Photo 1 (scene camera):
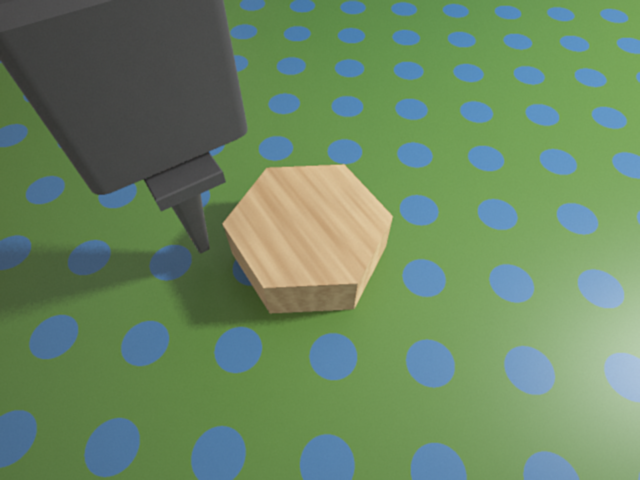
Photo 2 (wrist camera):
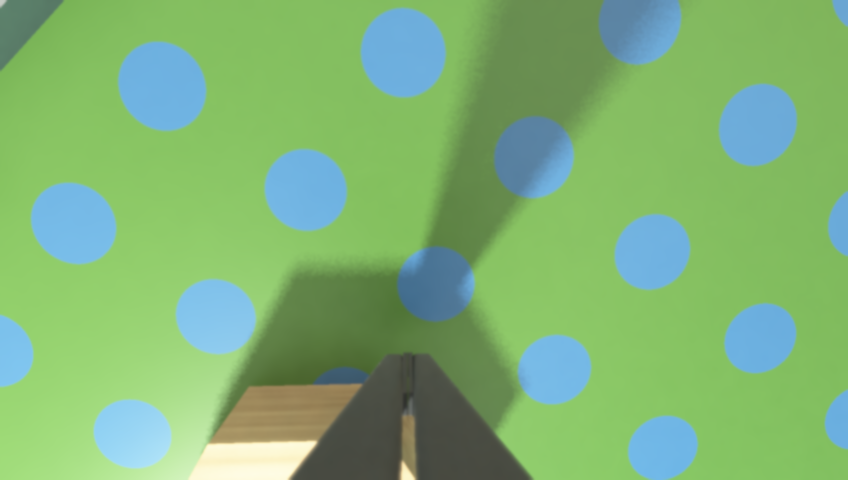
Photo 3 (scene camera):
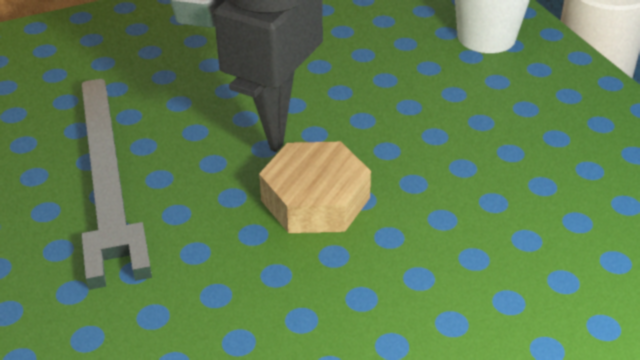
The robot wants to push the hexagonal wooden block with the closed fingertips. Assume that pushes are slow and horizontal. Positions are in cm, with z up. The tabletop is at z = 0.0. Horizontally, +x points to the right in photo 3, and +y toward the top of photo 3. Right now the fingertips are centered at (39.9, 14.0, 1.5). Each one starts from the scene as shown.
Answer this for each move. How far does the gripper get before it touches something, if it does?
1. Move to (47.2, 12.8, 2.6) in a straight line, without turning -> About 1.2 cm
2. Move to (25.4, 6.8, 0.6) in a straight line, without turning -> About 13.2 cm
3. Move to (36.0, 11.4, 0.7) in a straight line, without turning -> All the way
